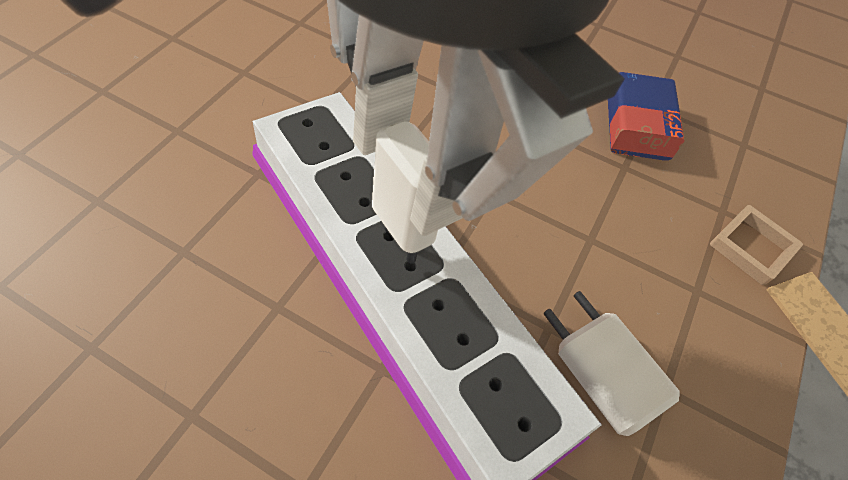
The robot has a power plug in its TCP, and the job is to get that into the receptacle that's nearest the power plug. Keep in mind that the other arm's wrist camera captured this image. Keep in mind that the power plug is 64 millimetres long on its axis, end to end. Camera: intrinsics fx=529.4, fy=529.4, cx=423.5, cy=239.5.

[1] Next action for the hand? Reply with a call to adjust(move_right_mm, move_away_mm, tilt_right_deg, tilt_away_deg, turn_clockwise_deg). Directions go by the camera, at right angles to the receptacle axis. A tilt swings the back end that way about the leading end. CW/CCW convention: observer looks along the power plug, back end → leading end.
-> adjust(0.4, 0.3, 0, 0, 0)
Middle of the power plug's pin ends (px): [400, 244]
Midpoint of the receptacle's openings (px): [399, 250]
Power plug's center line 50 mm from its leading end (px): [410, 174]
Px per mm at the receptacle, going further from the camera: 1.8
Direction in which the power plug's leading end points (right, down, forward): [-0.12, 0.54, 0.83]
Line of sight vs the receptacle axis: 33°
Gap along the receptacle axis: 6 mm
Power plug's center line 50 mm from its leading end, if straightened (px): [411, 173]
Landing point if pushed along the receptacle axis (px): [398, 251]
